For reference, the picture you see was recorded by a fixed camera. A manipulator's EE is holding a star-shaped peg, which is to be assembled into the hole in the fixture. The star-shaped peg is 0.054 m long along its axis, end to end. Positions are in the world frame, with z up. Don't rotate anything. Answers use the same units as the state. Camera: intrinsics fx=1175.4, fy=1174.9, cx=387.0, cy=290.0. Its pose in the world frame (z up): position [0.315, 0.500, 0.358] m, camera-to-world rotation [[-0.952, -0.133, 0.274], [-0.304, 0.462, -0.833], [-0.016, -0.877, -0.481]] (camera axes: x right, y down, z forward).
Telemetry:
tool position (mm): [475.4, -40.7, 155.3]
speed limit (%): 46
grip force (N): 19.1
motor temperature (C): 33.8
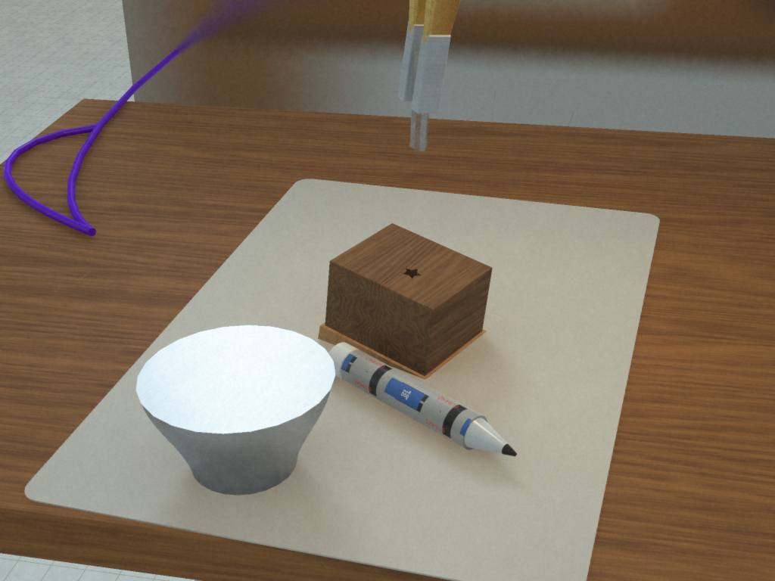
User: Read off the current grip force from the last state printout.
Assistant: 19.1 N
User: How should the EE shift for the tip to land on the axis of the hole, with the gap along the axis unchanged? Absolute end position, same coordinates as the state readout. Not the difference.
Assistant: [473.5, -49.9, 155.4]
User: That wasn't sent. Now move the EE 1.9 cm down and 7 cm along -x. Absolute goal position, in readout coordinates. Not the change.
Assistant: [405.4, -40.7, 136.3]
